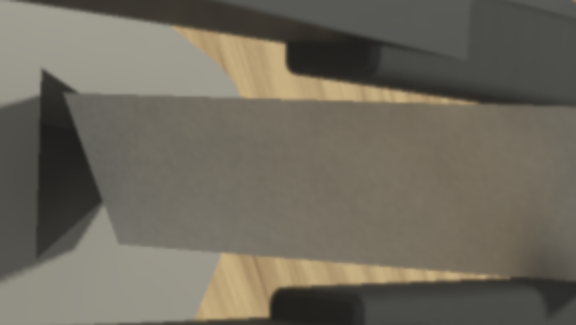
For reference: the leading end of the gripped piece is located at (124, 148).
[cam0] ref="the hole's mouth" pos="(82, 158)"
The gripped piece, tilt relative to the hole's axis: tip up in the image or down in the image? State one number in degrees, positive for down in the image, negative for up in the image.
+7
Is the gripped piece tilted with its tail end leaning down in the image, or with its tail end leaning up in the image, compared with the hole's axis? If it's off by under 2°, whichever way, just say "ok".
up
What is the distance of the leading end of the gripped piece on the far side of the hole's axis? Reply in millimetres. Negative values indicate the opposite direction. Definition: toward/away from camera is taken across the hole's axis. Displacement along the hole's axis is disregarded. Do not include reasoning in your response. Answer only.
+2.6
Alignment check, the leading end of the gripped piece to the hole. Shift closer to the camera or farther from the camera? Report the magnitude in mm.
2.6 mm closer
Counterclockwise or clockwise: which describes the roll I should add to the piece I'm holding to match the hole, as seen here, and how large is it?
Clockwise, 21°.
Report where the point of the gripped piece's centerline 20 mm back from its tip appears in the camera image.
(298, 156)
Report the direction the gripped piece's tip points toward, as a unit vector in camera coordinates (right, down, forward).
[-0.90, -0.04, 0.43]
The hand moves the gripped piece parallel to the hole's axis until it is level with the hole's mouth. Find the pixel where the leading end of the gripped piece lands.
(107, 144)
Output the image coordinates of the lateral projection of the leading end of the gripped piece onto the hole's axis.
(100, 162)
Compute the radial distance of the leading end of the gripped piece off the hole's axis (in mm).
3.1
